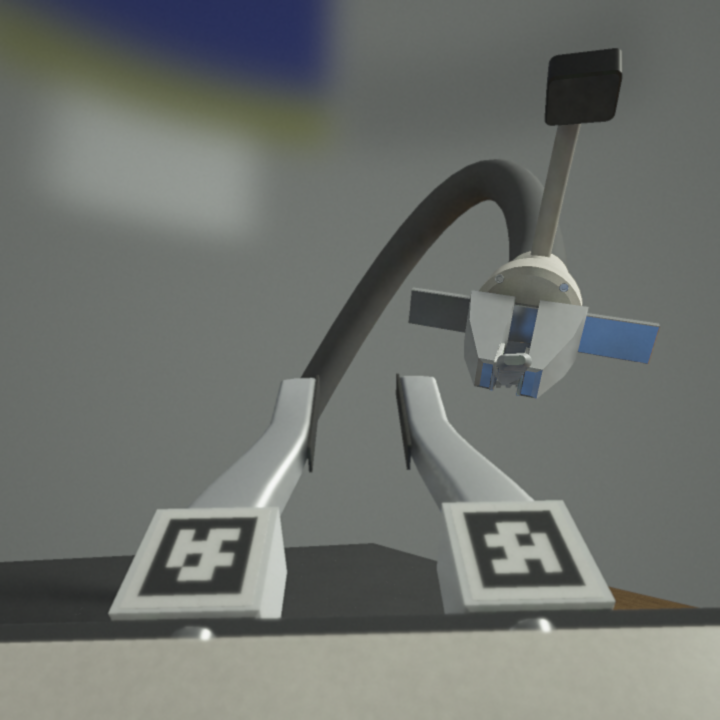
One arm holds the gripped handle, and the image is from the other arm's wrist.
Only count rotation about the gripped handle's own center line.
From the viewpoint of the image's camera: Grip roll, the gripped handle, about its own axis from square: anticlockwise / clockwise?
anticlockwise
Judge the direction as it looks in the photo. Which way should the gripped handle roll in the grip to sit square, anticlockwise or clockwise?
clockwise
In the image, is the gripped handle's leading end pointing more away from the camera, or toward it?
toward
